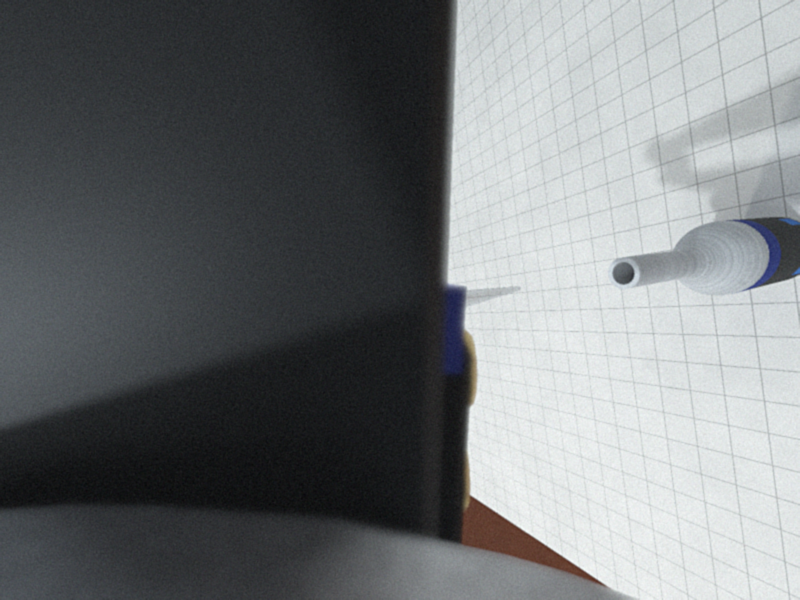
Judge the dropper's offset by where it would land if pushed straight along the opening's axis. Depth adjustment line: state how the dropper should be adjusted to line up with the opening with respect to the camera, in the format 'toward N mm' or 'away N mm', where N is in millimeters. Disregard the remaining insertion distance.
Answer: toward 2.0 mm
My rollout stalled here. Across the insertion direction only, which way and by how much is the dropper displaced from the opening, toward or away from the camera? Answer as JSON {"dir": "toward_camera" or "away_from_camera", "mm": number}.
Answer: {"dir": "away_from_camera", "mm": 2.0}
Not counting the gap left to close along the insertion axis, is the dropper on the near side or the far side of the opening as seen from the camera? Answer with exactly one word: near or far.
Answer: far
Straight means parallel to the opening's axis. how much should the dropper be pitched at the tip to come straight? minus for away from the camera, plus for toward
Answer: -2°
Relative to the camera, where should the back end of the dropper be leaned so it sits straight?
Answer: Toward the camera
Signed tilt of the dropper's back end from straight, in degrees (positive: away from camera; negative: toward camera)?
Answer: +2°
